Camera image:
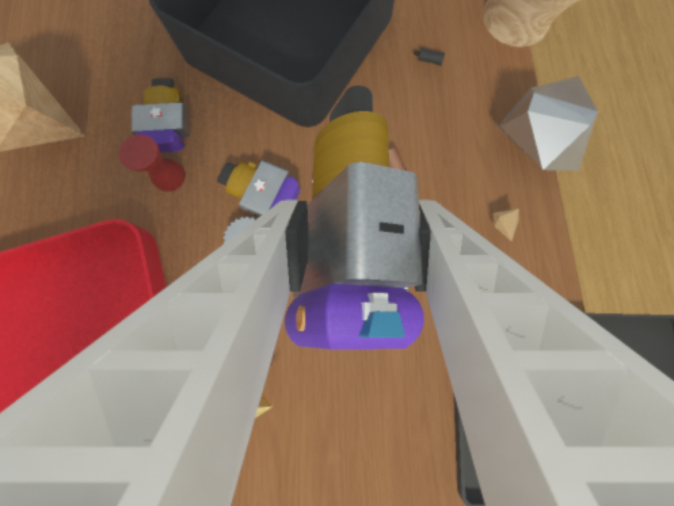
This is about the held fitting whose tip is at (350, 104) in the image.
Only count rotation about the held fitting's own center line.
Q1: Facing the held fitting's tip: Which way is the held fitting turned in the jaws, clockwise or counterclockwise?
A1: counterclockwise
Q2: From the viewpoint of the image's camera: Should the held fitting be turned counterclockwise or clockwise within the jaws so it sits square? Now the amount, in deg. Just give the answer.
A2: counterclockwise, 24°
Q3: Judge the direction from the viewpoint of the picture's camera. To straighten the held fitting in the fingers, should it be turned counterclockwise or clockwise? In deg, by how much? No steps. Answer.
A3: counterclockwise, 24°
